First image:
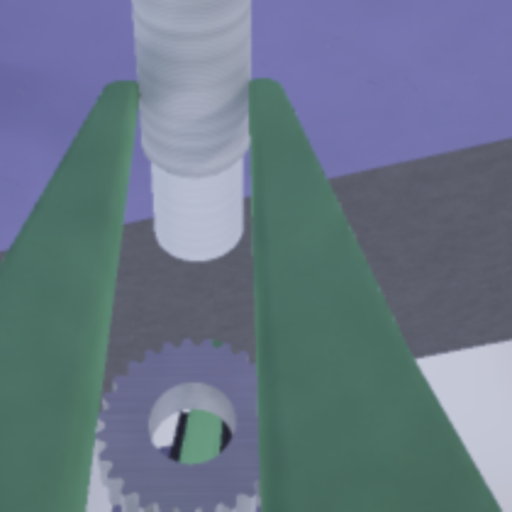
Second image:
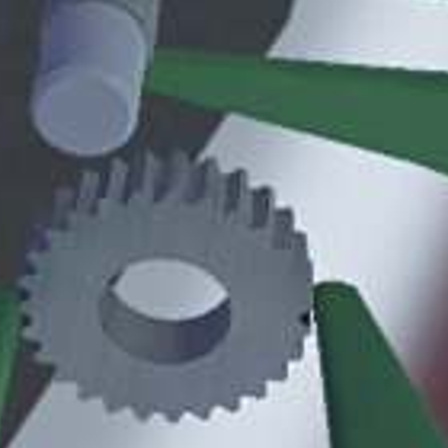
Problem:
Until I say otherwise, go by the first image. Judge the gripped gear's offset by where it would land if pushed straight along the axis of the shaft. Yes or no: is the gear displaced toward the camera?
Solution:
Yes
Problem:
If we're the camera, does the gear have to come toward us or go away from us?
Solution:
away from us
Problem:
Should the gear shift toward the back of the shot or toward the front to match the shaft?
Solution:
Toward the back
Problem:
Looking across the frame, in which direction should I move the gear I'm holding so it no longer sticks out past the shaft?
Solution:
To the right.
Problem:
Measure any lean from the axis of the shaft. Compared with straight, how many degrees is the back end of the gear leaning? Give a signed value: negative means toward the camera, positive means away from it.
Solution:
+2°
